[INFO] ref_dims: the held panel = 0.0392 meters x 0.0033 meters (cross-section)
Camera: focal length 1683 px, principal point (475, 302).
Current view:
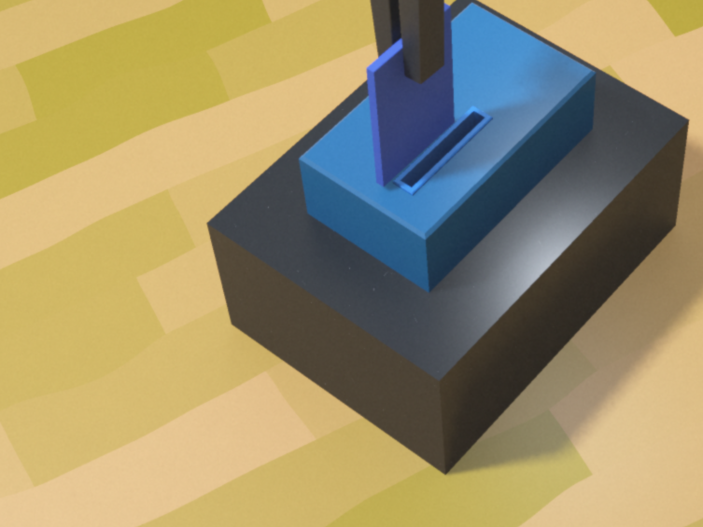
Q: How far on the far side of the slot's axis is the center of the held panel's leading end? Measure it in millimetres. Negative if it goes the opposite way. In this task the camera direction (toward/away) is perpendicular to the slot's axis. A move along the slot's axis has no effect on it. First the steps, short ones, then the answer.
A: Bottom at (416, 152), slot at (443, 148)
Gap along the axis ≈ 0.8 mm
Pushed straight in, it lands at (416, 154)
Its miss has a component of 3.8 px toward the camera
Scale that way ≈ 2.15 px/mm
Offset = 3.8 / 2.15 = 1.8 mm
Final answer: -1.8
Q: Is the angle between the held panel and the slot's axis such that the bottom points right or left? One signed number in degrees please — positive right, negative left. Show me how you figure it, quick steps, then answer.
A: Bottom at (416, 152)
30 mm back along its center line: (412, 93)
If it were straight, that would be at (411, 95)
The difference has a component of 0.8 px right
At about 2.93 px/mm, that's 0.8 / 2.93 = 0.3 mm
Its rear end leans asin(0.3 / 30) = 1° that way, so its bottom points left
Final answer: -1
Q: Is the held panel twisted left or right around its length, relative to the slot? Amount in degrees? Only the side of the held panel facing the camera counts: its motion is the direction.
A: 0°
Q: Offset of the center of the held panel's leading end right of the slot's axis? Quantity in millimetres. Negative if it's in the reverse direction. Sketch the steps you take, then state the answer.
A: Bottom at (416, 152), slot at (443, 148)
Gap along the axis ≈ 0.8 mm
Pushed straight in, it lands at (416, 154)
Its miss has a component of 27.4 px left
Scale that way ≈ 2.81 px/mm
Offset = 27.4 / 2.81 = 9.8 mm
Final answer: -9.8
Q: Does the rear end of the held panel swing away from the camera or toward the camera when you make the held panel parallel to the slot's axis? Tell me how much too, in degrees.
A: toward, 2°
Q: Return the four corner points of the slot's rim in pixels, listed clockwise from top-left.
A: (400, 180), (473, 110), (485, 117), (411, 187)
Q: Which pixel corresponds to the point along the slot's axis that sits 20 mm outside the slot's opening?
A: (441, 111)
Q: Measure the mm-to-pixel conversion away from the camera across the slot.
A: 2.1
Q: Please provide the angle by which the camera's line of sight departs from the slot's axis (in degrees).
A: 40°
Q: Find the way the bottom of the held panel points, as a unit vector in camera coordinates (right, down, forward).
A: [0.01, 0.60, 0.80]
